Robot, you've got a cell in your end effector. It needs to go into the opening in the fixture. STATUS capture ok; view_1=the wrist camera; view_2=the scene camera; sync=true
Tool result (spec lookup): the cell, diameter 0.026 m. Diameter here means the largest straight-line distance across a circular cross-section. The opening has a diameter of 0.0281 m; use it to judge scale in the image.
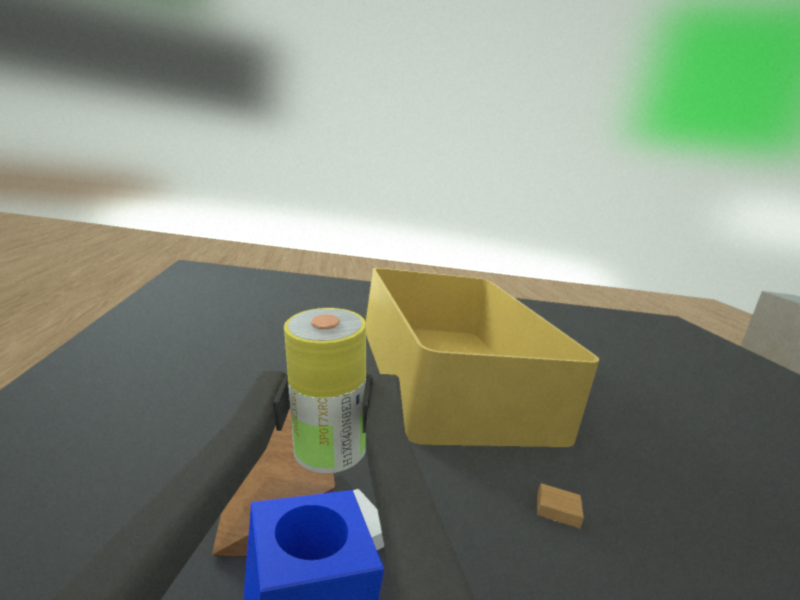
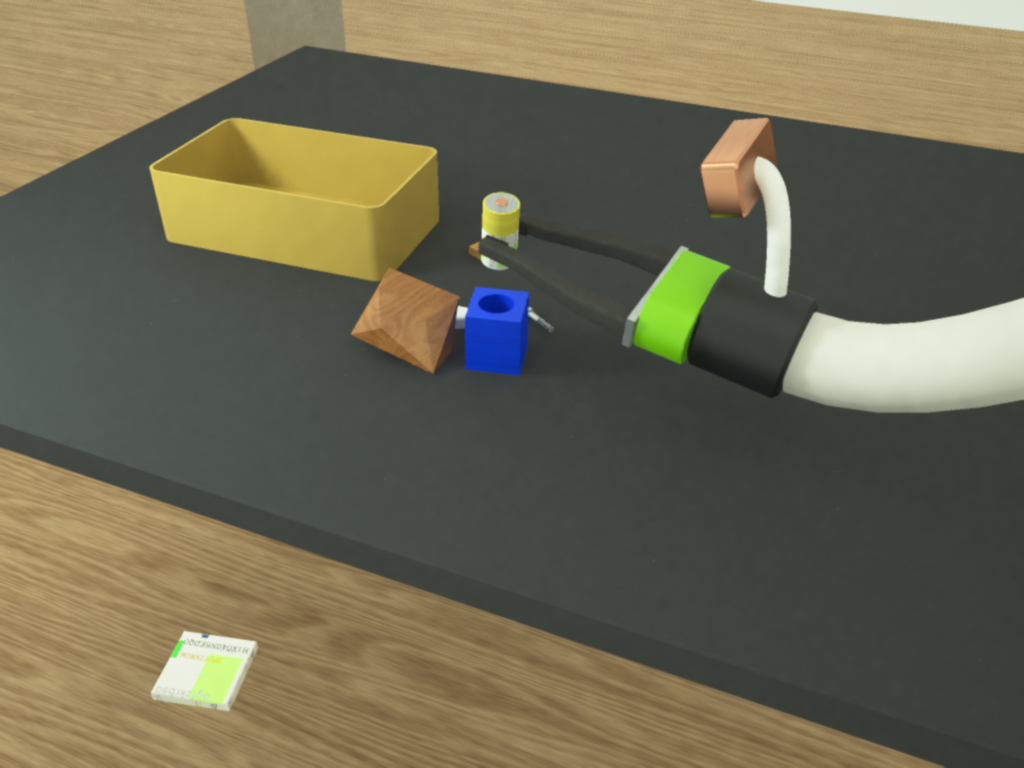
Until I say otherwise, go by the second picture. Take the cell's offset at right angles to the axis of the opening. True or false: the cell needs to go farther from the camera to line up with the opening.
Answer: False
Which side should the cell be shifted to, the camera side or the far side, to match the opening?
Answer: The camera side, 2.4 mm.
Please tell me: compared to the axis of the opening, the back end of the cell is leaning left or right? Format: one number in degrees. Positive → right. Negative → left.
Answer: +2
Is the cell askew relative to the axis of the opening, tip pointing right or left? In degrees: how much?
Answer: Left, 2°
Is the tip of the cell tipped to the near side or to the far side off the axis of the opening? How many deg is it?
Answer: Far side, 10°
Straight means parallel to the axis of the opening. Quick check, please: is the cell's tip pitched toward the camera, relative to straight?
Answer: No
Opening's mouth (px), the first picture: x=312, y=530
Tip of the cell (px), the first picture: x=330, y=448
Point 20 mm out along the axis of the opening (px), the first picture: x=317, y=487
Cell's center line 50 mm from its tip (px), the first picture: x=325, y=323
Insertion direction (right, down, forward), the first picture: [-0.15, 0.95, 0.28]
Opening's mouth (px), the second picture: x=496, y=303
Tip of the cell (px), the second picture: x=498, y=259
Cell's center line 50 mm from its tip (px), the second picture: x=501, y=202
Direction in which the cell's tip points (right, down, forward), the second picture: [-0.05, 0.69, 0.73]
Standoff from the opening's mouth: 37.4 mm
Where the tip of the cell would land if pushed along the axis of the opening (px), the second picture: x=498, y=301
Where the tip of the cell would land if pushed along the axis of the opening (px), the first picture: x=319, y=531
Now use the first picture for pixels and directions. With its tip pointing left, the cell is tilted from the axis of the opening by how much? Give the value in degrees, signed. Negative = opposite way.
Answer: -8
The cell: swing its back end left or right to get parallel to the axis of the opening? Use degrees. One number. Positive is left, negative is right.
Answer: -8
